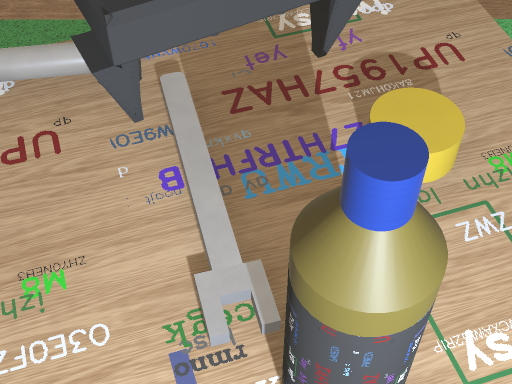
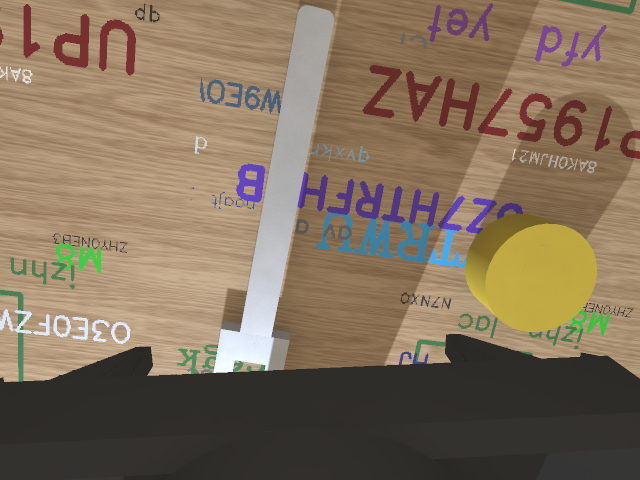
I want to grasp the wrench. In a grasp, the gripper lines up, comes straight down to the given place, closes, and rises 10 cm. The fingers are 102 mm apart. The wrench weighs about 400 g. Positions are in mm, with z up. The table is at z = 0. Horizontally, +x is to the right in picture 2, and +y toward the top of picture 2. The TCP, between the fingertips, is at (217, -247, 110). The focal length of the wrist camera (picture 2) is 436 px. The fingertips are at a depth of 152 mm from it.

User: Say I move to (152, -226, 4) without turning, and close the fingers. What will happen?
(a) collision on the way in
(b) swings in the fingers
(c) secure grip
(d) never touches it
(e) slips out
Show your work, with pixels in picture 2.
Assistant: Open fingertips: (90, 231) and (273, 226)
Their height above the table: 4 mm
Way in: a finger hits the wrench at (274, 222).
Answer: a

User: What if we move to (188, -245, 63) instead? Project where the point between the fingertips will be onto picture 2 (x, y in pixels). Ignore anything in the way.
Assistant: (235, 297)

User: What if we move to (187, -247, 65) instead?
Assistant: (231, 302)

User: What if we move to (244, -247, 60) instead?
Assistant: (358, 295)

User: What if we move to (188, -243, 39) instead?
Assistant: (241, 276)
